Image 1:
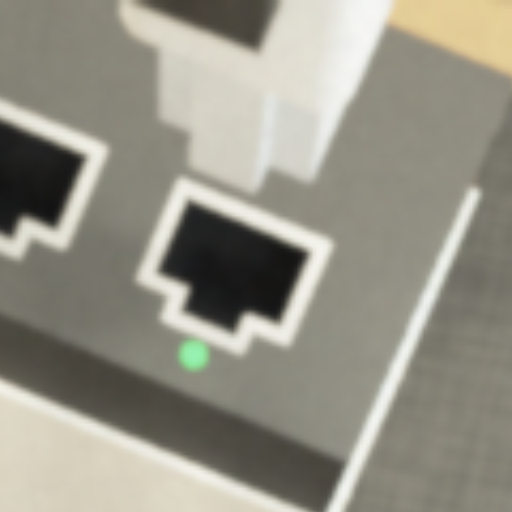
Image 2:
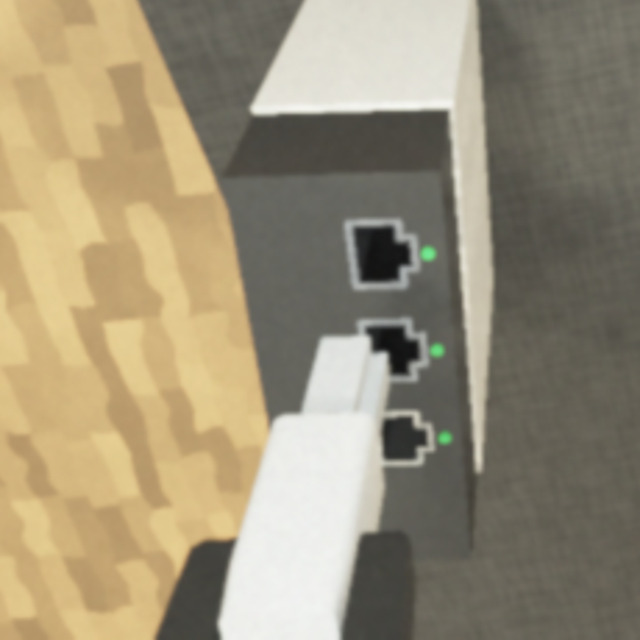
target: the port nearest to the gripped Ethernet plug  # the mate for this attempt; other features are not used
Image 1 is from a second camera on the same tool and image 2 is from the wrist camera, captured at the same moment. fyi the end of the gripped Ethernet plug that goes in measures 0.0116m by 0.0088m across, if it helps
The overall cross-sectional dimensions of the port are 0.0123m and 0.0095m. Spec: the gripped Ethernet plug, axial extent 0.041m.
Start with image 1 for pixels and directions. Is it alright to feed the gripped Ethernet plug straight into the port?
Yes. It's lined up and straight, so slide it straight in.
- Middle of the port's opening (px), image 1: [233, 262]
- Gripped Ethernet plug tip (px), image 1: [253, 108]
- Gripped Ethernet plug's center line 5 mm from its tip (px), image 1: [258, 68]
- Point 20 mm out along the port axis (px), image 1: [246, 145]
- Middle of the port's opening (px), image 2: [376, 254]
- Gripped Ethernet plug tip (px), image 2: [350, 367]
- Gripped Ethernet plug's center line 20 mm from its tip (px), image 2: [322, 486]
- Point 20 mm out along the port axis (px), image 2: [356, 342]
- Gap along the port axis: 25.2 mm
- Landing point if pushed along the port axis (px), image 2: [376, 253]
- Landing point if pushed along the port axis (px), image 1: [236, 262]
